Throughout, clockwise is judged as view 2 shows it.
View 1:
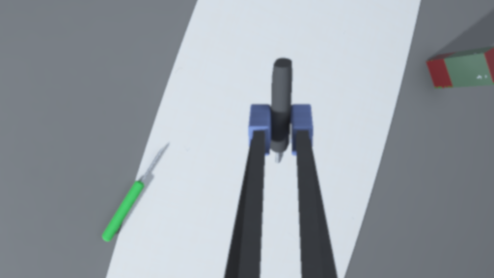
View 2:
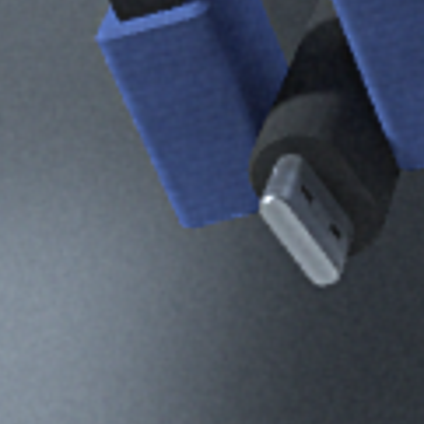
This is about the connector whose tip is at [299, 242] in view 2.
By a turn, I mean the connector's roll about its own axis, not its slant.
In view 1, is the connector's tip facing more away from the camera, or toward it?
away
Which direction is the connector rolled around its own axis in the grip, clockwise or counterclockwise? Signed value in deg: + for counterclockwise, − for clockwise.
15
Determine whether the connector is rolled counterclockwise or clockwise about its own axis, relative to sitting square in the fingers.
counterclockwise
